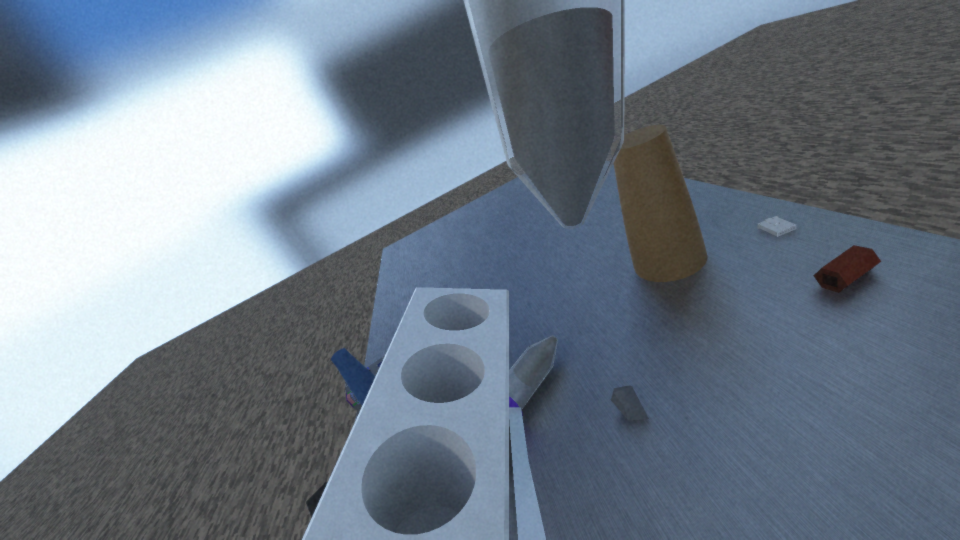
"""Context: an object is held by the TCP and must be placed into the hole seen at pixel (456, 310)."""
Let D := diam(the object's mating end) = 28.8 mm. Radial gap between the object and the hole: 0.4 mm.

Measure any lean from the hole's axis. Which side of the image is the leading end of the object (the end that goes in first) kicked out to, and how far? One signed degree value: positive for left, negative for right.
-14°

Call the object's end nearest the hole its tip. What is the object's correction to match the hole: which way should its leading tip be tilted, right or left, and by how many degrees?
Left, 14 degrees

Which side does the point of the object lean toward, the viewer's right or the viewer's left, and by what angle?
The viewer's right, 14°

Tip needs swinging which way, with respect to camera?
Toward the camera.

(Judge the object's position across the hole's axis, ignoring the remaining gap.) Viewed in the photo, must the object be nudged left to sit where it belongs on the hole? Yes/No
Yes

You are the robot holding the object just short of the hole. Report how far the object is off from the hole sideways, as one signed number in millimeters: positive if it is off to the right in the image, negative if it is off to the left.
+41 mm

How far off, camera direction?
30 mm too close to the camera.
